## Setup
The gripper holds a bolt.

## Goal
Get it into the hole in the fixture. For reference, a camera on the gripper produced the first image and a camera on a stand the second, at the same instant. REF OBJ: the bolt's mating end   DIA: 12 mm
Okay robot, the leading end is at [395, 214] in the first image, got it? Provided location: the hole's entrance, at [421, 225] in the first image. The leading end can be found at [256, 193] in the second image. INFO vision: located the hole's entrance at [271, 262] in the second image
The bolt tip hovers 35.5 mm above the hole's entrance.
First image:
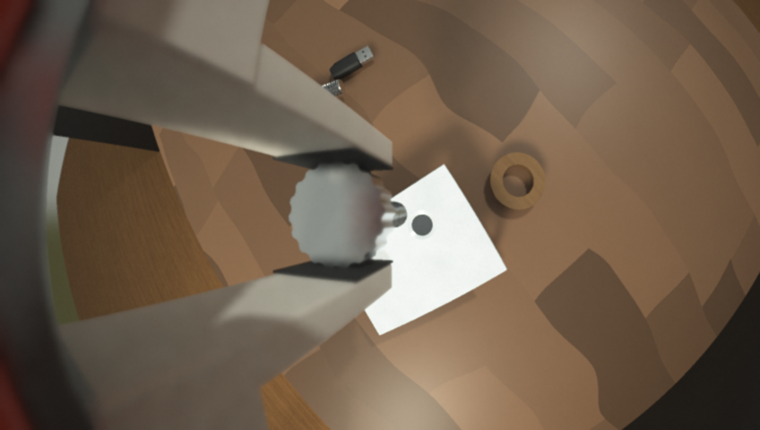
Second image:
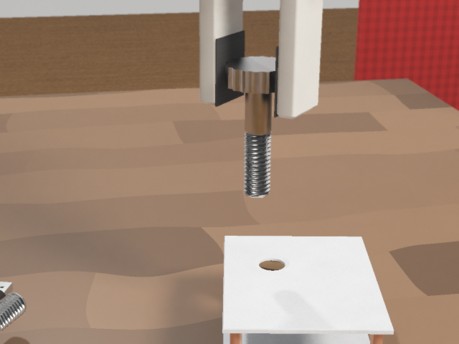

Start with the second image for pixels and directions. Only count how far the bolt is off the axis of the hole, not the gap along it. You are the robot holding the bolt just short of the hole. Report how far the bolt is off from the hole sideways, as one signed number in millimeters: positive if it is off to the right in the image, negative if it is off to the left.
-7.7 mm
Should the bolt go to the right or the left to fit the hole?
It should go to the right.
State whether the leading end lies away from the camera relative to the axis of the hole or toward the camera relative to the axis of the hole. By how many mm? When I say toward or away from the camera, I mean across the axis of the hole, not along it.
Toward, 1.9 mm
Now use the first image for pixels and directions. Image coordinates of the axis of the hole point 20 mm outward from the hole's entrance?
[414, 226]
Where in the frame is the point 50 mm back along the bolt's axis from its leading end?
[347, 214]
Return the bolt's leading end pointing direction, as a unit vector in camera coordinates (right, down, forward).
[0.33, 0.00, 0.95]
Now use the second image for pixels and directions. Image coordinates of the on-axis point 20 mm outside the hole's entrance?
[273, 223]
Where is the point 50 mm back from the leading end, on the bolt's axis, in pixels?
[258, 84]
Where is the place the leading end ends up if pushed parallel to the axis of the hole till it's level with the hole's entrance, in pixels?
[255, 263]
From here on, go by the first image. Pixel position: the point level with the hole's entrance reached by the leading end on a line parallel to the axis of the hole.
[412, 214]
